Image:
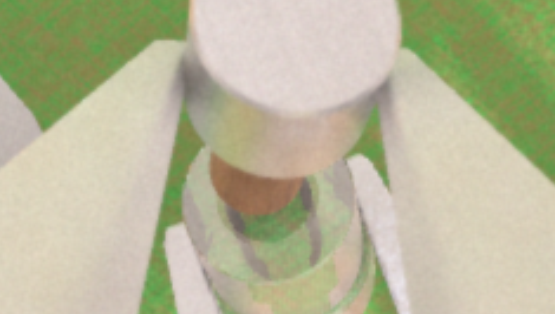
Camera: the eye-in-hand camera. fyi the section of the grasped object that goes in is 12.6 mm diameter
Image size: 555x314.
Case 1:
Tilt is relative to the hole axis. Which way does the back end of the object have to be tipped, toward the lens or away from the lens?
Away from the lens
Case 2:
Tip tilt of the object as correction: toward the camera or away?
As correction, the tip should be tilted 6° toward the camera.
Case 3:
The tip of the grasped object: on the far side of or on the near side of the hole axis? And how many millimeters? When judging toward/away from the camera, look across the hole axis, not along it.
near side, 2.7 mm
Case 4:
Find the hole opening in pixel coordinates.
[267, 195]
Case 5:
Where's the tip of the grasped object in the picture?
[256, 168]
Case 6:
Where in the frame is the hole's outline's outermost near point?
[280, 237]
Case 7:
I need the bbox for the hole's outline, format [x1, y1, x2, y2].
[223, 154, 311, 239]
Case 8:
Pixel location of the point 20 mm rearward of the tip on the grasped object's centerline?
[270, 113]
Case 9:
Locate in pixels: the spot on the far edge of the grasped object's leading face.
[243, 125]
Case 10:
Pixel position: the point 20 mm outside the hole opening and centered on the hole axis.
[249, 141]
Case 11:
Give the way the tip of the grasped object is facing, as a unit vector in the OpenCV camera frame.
[-0.05, 0.52, 0.85]
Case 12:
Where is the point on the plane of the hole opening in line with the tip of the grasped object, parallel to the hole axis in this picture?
[270, 213]
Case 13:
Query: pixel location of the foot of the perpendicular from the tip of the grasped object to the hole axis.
[252, 149]
